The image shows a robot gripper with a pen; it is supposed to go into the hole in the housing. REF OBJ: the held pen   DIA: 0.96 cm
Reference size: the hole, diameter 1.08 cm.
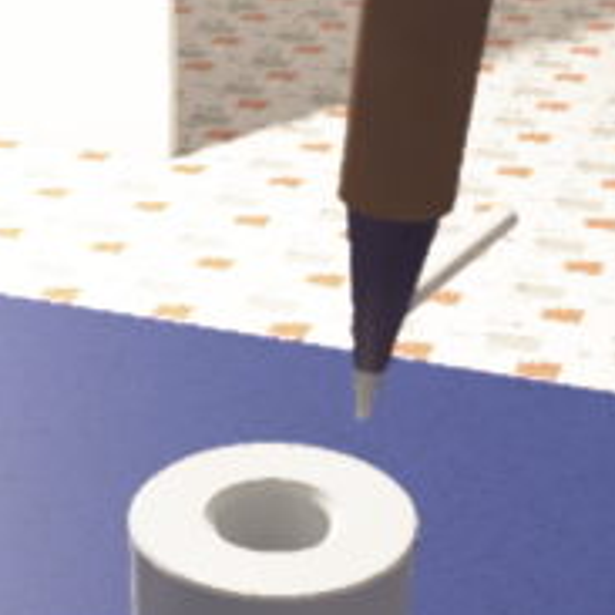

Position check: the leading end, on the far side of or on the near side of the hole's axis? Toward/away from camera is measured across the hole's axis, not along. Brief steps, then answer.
Leading end at (362, 416), hole at (273, 514)
Gap along the axis ≈ 7.1 mm
Pushed straight in, it lands at (356, 488)
Its miss has a component of 29.6 px to the far side
Scale that way ≈ 5.81 px/mm
Offset = 29.6 / 5.81 = 5.1 mm
=> Far side

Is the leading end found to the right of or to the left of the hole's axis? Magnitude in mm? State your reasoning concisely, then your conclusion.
Leading end at (362, 416), hole at (273, 514)
Gap along the axis ≈ 7.1 mm
Pushed straight in, it lands at (356, 488)
Its miss has a component of 80.3 px right
Scale that way ≈ 11.01 px/mm
Offset = 80.3 / 11.01 = 7.3 mm
=> 7.3 mm right
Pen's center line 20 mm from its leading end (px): (398, 180)
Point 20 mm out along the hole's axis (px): (283, 295)
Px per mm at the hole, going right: 11.1
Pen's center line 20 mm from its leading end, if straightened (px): (383, 182)
